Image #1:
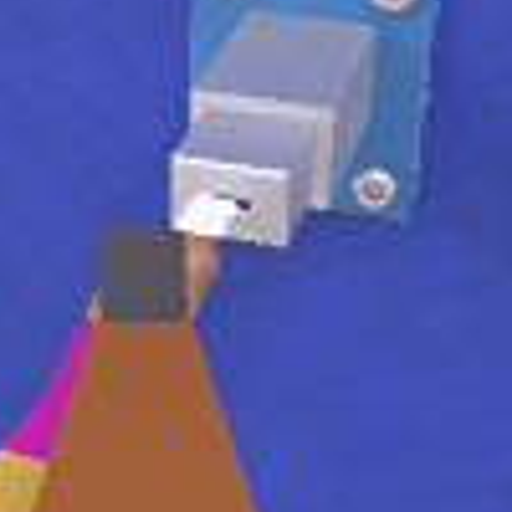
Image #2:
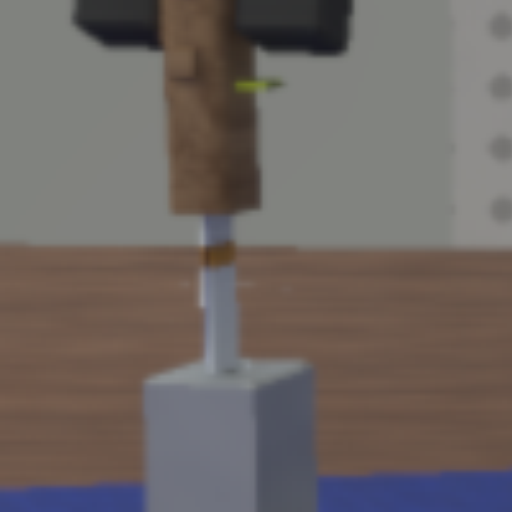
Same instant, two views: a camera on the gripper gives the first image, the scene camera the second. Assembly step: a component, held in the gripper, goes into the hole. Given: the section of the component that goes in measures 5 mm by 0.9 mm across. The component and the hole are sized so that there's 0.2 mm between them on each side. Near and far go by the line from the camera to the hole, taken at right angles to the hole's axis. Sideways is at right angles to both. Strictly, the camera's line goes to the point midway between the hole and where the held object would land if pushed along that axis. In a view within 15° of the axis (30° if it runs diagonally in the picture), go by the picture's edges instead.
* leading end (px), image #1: (216, 201)
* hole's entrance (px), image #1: (228, 203)
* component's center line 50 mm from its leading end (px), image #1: (51, 462)
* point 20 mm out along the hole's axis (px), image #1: (175, 294)
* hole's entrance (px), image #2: (230, 369)
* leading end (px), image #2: (223, 369)
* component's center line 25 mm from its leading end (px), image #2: (209, 64)
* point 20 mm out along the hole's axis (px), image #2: (225, 127)
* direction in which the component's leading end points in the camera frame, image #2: [0.01, 0.97, 0.22]
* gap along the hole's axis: 0.2 mm
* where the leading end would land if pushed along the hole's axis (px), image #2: (223, 371)
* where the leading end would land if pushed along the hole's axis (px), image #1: (217, 200)

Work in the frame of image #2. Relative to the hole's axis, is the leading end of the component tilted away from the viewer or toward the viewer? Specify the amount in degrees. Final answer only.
0°

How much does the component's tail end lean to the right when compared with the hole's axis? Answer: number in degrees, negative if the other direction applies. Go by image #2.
-1

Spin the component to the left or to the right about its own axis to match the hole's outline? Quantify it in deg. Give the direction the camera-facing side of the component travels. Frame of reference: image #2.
Hard to tell from this view: somewhere between 8° left and 22° right. I'd look again from closer, or from another side.

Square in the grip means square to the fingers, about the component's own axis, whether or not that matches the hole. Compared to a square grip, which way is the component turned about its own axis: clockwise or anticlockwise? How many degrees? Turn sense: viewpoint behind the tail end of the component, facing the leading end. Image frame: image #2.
Hard to tell from this view: probably between 26° clockwise and 4° anticlockwise. I'd look again from closer, or from another side.
